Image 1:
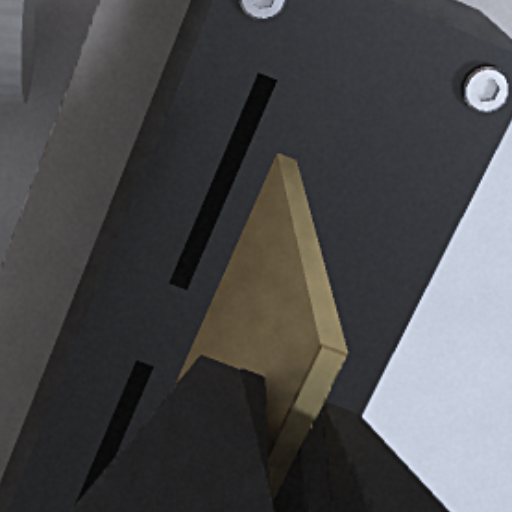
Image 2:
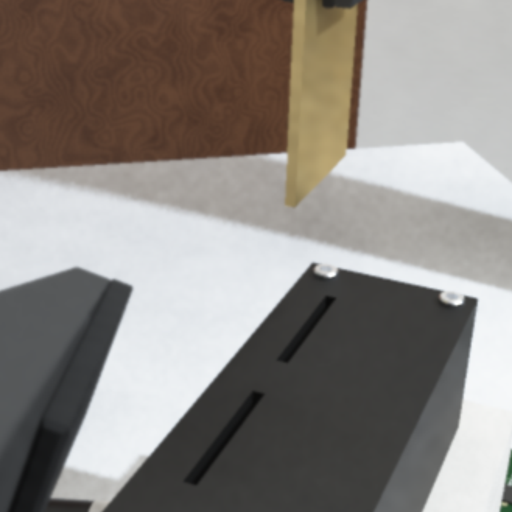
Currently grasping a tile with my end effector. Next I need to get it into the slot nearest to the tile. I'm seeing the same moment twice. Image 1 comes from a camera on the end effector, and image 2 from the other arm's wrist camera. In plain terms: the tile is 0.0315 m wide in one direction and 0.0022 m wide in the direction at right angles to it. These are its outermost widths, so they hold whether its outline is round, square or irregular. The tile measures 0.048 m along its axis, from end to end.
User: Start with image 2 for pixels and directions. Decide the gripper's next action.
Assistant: It's lined up and straight, so slide it straight in.
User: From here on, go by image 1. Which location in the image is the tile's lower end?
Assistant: (229, 284)
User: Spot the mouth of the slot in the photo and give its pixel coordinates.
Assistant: (221, 185)
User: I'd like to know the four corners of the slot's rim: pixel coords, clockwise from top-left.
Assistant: (258, 72), (277, 80), (187, 290), (168, 283)
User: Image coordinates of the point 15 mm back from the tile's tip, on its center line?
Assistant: (234, 341)
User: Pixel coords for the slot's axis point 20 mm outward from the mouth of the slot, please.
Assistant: (225, 236)
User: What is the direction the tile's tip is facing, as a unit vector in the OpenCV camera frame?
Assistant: [-0.04, -0.40, 0.92]
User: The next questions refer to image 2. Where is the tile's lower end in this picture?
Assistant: (317, 179)
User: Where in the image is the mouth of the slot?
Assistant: (308, 327)
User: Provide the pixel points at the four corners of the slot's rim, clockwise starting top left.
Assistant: (325, 295), (336, 297), (287, 363), (275, 360)
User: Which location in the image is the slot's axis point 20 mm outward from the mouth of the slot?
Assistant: (313, 247)
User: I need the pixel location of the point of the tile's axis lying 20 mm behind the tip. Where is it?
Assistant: (322, 86)
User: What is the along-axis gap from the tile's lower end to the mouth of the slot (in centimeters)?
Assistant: 3.6
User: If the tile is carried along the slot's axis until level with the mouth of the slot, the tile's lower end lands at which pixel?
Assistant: (308, 327)
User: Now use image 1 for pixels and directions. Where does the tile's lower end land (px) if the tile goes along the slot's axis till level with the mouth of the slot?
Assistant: (221, 184)
